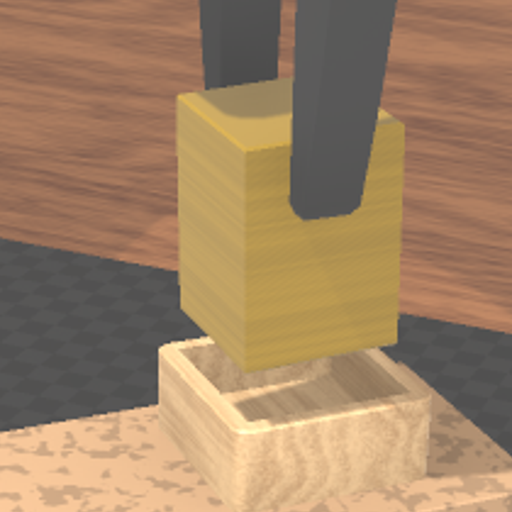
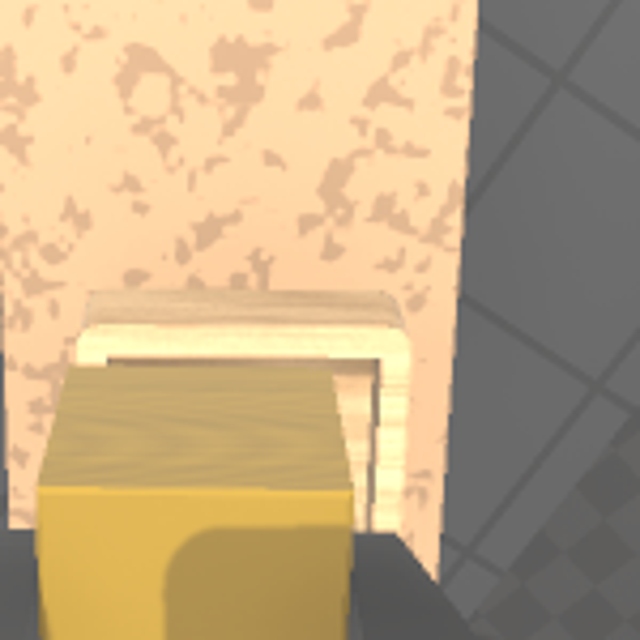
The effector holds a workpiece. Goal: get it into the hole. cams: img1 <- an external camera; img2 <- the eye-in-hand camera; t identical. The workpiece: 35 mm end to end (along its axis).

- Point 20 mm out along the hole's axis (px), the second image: (244, 562)
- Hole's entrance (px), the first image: (292, 370)
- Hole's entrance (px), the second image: (241, 485)
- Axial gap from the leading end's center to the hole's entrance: 0.0100 m
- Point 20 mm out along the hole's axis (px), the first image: (296, 253)

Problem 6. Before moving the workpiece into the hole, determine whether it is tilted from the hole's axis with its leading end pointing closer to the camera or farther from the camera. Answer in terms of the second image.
Farther

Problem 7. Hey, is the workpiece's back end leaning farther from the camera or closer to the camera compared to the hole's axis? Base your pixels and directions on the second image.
Closer
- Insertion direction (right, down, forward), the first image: [-0.01, 0.88, 0.47]
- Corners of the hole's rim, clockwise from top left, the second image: (106, 355), (382, 357), (368, 608), (109, 605)
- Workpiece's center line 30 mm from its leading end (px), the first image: (288, 143)

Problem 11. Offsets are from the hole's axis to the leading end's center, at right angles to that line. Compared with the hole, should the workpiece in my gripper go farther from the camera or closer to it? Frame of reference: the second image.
It should go farther from the camera.

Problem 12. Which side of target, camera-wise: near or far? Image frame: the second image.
Near.
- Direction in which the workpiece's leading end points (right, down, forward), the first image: [0.01, 0.87, 0.49]
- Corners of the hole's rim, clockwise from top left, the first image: (178, 349), (332, 323), (411, 392), (247, 422)

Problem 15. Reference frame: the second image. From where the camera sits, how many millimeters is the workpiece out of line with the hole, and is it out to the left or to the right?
4.4 mm, to the left
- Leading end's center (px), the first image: (286, 327)
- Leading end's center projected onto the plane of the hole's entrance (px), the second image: (198, 454)
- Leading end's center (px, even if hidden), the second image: (198, 489)
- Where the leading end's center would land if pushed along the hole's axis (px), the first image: (284, 385)
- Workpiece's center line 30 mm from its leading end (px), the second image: (194, 610)
